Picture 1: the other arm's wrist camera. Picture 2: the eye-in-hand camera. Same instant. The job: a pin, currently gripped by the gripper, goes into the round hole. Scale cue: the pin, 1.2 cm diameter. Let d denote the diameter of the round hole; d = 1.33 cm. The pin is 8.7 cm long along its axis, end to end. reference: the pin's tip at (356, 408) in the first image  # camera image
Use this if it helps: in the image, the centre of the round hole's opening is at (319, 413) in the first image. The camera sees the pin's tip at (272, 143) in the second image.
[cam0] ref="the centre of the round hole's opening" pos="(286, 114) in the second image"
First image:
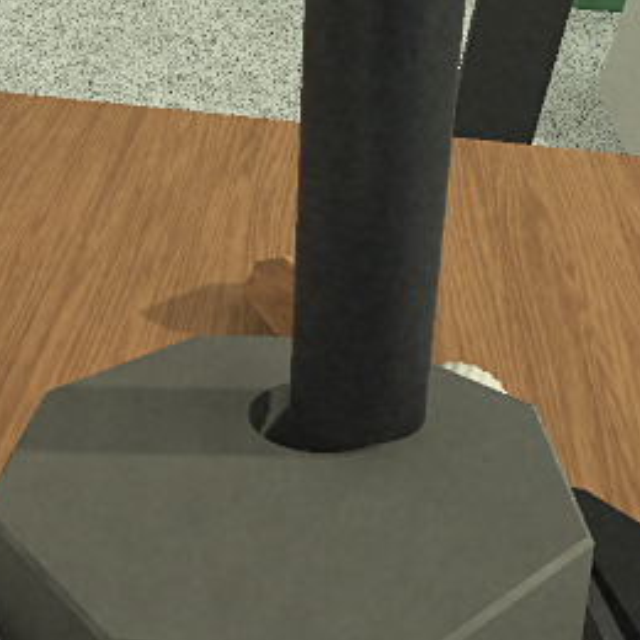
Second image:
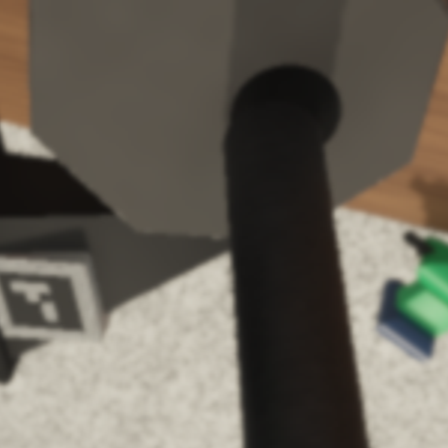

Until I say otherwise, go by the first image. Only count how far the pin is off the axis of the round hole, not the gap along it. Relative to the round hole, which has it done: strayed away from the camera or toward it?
toward
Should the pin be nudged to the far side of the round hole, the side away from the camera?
Yes
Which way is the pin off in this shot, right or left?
It's off to the right.
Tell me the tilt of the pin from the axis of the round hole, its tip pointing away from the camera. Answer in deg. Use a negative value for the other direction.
-1
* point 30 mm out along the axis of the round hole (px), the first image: (320, 90)
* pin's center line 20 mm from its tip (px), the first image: (370, 195)
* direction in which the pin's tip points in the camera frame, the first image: [0.03, 0.93, 0.36]
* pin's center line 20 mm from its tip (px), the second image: (285, 258)
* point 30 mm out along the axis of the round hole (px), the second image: (307, 283)
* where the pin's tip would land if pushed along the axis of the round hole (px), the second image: (271, 136)
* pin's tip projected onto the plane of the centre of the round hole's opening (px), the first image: (356, 421)
